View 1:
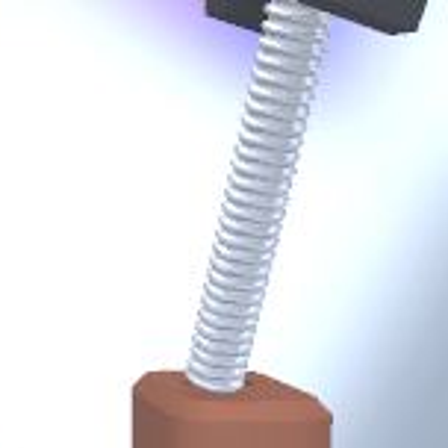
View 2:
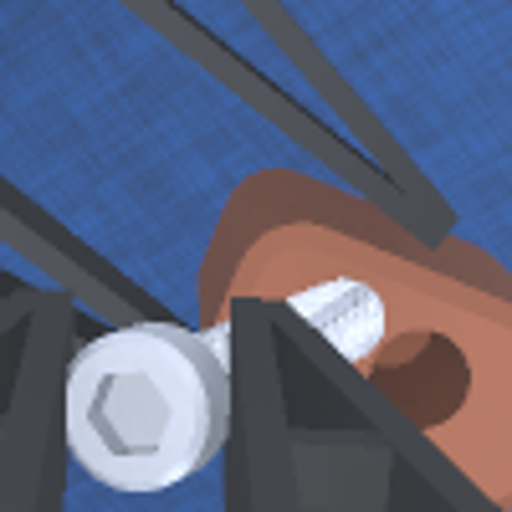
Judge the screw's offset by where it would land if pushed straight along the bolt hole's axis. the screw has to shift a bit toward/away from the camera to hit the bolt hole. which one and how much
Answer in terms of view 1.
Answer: away, 7 mm

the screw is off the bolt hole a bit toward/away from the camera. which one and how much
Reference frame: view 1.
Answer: toward, 7 mm

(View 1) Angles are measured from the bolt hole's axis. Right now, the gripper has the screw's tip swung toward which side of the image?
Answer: Left

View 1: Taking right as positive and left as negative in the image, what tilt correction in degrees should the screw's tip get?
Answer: 12°

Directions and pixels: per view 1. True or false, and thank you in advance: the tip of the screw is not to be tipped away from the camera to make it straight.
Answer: True

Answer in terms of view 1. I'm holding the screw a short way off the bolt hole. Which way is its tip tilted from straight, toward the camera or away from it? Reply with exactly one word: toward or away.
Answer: away
